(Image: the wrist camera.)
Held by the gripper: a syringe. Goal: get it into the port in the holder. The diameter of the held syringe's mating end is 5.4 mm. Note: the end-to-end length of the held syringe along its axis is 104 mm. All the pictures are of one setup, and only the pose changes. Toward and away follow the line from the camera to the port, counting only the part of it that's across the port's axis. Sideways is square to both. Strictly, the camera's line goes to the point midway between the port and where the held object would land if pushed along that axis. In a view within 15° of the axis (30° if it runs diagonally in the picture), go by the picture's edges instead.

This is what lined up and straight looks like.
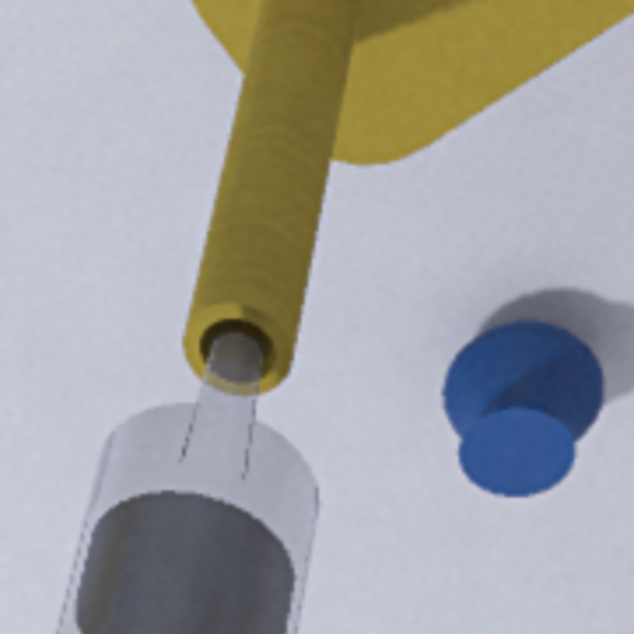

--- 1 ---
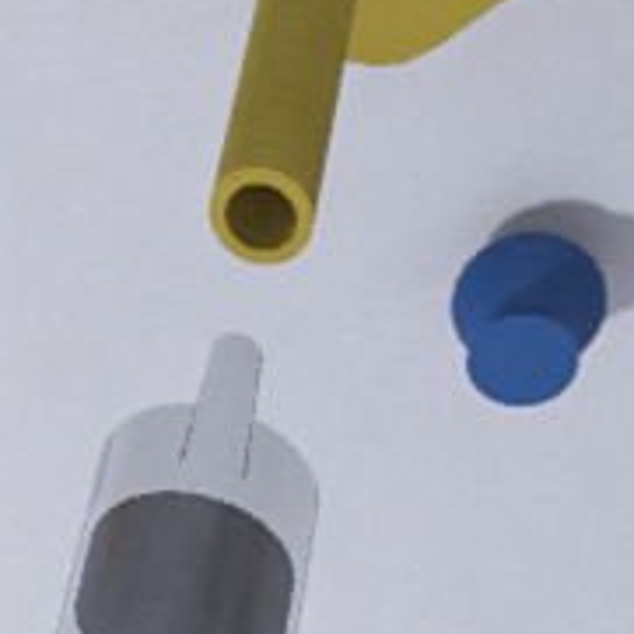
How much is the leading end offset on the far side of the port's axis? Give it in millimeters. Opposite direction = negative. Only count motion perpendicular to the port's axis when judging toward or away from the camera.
-0.4
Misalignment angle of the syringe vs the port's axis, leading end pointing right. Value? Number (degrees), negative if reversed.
0
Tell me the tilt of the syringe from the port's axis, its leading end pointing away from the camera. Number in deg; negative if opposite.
0
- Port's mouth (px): (261, 218)
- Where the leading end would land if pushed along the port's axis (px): (266, 215)

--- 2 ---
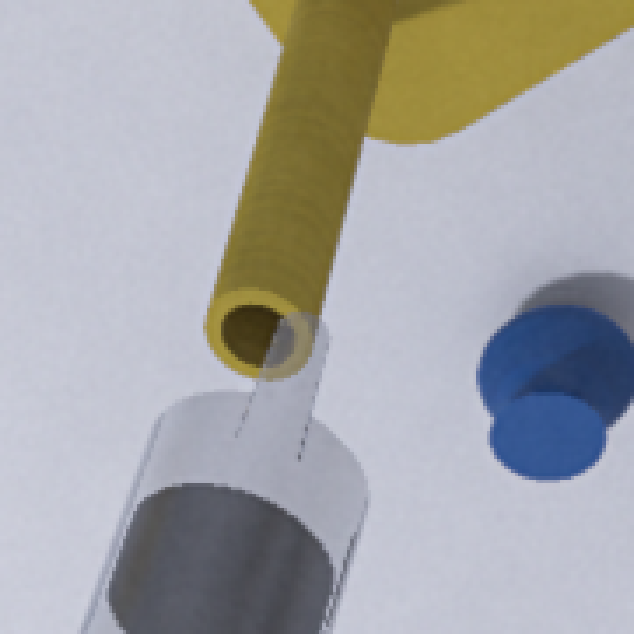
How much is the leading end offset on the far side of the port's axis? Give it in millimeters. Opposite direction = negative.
-4.2
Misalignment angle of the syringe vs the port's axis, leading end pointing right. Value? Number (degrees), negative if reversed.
+3
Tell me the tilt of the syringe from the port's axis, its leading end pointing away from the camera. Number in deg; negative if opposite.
-3
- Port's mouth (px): (258, 336)
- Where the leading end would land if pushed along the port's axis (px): (310, 310)

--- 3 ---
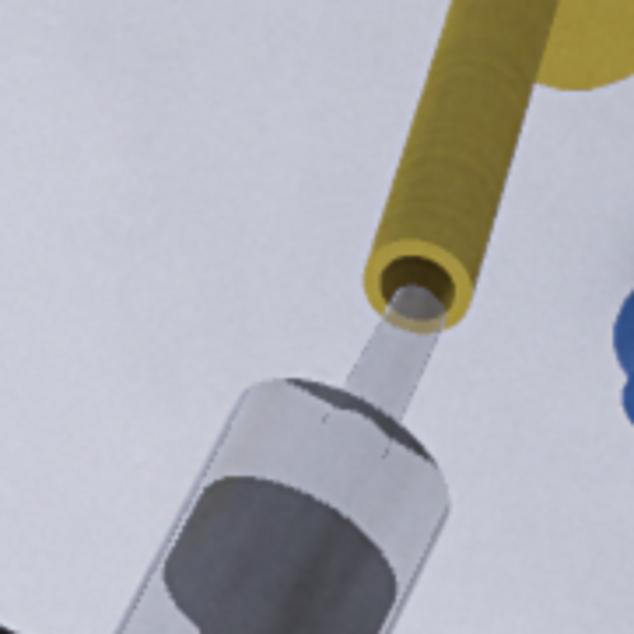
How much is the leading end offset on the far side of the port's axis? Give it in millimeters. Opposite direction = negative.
-7.6
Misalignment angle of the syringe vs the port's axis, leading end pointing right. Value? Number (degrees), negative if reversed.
+9
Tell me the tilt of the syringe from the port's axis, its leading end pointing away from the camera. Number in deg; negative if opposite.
-7
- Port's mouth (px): (417, 288)
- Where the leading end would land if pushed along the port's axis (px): (448, 216)

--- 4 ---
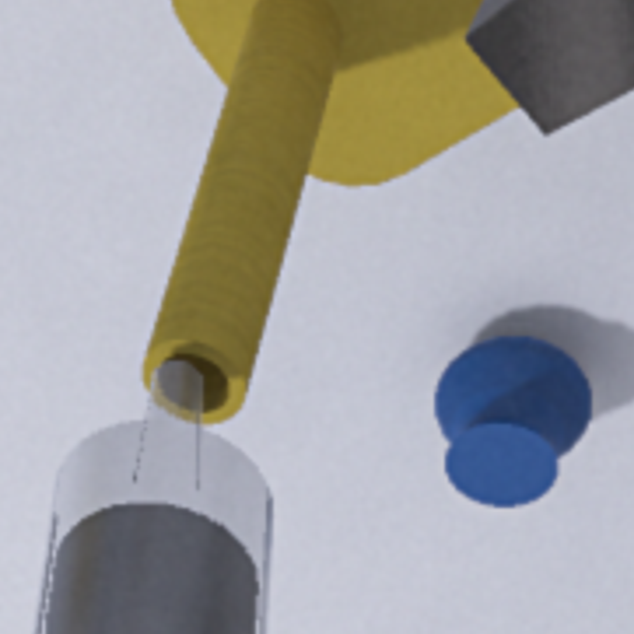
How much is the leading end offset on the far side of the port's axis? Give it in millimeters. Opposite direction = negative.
-1.3
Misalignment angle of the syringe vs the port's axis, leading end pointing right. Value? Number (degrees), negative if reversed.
-7
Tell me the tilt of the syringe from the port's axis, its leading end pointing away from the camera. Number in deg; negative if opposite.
+8
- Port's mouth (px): (193, 383)
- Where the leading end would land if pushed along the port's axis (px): (181, 367)

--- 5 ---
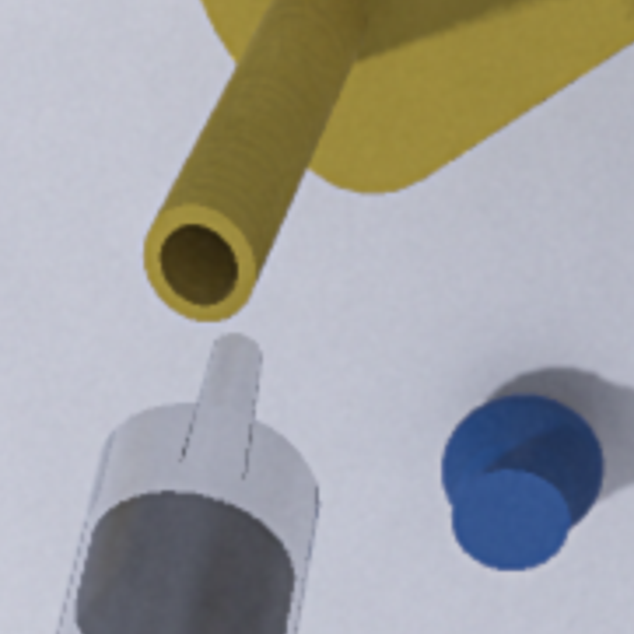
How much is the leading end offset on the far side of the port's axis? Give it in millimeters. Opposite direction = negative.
+4.6
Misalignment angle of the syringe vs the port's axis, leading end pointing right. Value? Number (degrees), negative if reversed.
-9
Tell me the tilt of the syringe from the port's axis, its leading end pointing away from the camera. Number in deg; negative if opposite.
-7
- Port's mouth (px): (199, 266)
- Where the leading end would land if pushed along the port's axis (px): (239, 349)

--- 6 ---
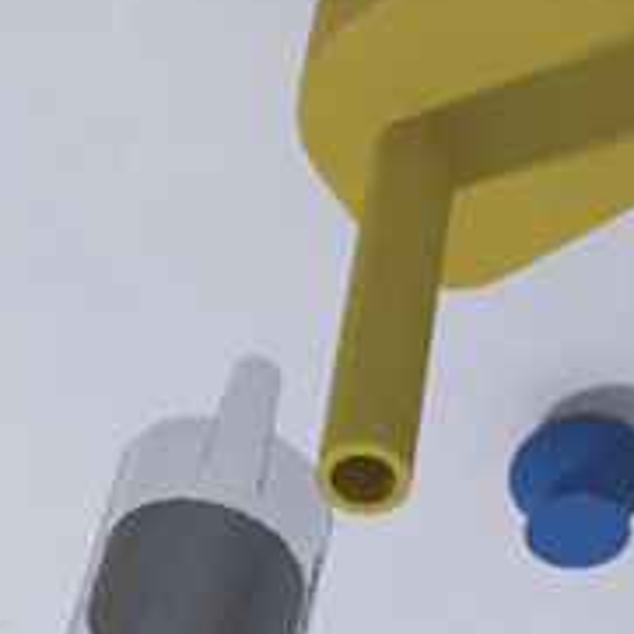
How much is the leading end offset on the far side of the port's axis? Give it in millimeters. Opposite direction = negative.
-14.4
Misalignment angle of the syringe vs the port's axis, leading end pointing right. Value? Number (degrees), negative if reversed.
+2
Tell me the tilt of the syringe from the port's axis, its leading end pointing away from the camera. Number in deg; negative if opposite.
+2
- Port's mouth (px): (363, 480)
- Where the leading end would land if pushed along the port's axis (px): (264, 336)
